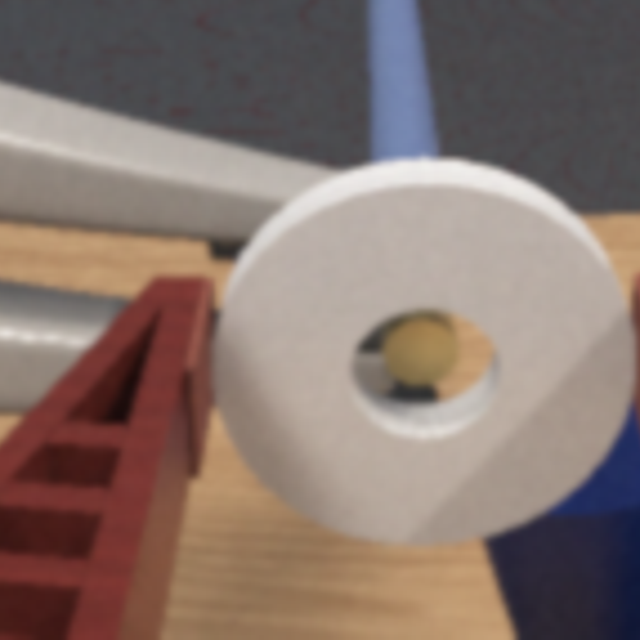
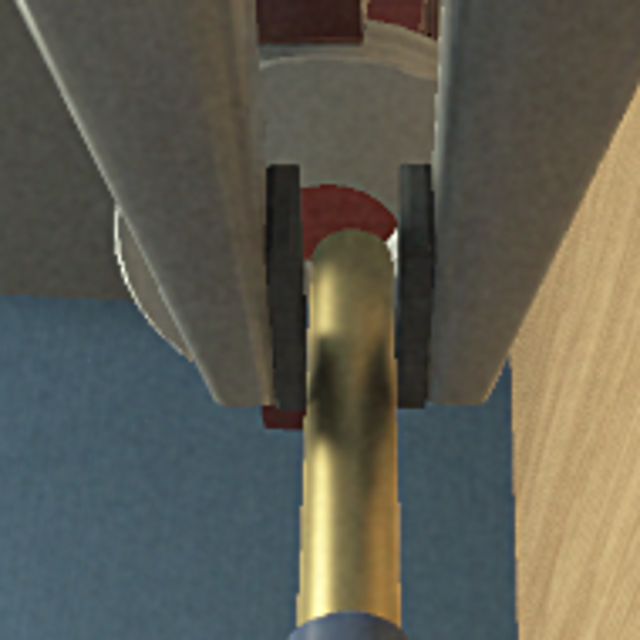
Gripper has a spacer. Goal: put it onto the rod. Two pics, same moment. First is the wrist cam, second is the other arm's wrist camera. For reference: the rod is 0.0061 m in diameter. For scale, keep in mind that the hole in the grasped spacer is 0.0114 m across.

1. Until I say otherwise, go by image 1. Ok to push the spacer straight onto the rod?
Yes. It's lined up and straight, so push it straight on.
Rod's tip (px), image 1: (421, 353)
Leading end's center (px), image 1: (422, 344)
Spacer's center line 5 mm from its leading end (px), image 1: (424, 371)
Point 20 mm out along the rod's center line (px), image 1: (431, 473)
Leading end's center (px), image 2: (328, 247)
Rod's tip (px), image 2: (352, 262)
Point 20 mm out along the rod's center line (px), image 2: (353, 116)
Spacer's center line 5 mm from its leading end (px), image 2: (330, 209)
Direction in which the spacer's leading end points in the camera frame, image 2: [-0.01, 0.73, -0.69]
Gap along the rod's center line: 2.0 mm
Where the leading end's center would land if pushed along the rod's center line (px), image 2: (328, 263)
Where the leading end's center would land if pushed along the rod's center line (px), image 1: (421, 334)
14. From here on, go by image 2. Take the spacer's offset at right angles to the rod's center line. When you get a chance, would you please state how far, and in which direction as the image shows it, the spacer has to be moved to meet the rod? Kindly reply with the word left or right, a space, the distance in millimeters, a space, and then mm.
right 1.8 mm
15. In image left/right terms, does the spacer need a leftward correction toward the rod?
No
